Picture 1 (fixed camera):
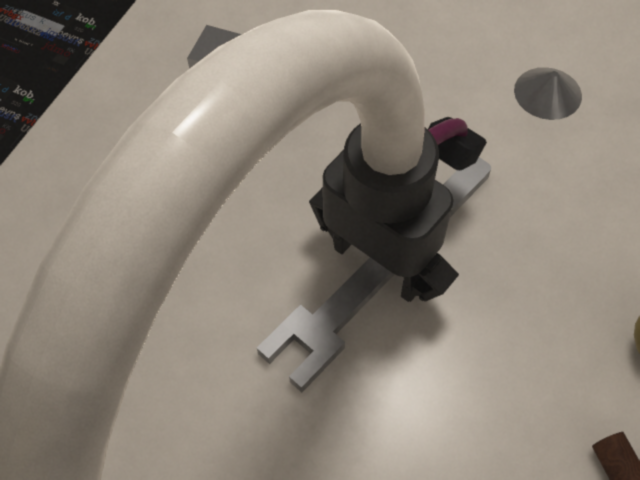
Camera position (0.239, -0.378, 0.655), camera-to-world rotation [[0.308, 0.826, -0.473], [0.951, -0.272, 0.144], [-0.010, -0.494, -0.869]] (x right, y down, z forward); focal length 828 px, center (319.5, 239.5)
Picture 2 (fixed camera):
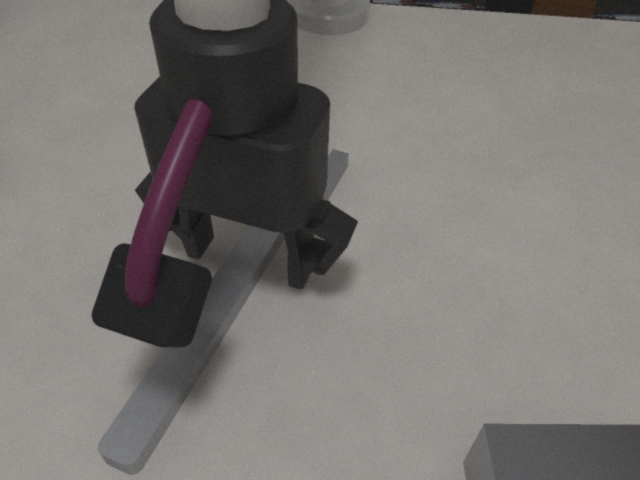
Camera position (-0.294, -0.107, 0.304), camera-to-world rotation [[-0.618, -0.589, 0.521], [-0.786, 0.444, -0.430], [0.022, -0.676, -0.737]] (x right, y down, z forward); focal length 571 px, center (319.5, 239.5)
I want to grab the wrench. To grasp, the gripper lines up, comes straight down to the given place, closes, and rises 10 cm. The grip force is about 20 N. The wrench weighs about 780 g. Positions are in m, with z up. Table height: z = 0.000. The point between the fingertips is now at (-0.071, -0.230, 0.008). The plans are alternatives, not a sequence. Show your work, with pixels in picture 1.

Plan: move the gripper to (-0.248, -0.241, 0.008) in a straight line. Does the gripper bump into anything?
Path of the gripper's tip: (378, 266) to (307, 117)
Height above the table: 0.008 m to 0.008 m
After 0.021 m, a finger hits the wrench at (405, 256).
Answer: Yes.

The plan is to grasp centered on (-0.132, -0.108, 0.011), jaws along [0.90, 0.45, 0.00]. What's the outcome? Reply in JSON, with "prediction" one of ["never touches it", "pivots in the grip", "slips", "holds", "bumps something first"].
Open fingertips: (453, 153) and (506, 193)
Their height above the table: 0.011 m
Way in: clear.
The fingers overlap it by 0.003 m from their tips.
Width at the pads: 0.023 m
Once gripped, the pads press on it head-on.
Weight: about 780 g
Center of mass: (378, 269), 0.139 m horizontally from the middle of where it's gripped
That's more twist than the pads can resist.
Answer: {"prediction": "pivots in the grip"}

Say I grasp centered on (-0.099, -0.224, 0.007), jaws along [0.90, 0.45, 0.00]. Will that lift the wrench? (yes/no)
Open fingertips: (349, 216) and (400, 260)
Their height above the table: 0.007 m
Way in: a finger hits the wrench at (410, 249).
Answer: no

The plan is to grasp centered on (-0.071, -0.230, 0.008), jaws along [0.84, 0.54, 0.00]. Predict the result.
Open fingertips: (350, 246) and (408, 287)
Their height above the table: 0.008 m
Way in: clear.
The fingers overlap it by 0.005 m from their tips.
Width at the pads: 0.024 m
Once gripped, the pads press on it head-on.
Weight: about 780 g
Center of mass: (378, 269), 0.002 m horizontally from the middle of where it's gripped
The pads can hold that.
Answer: It's held firmly, and lifts cleanly.
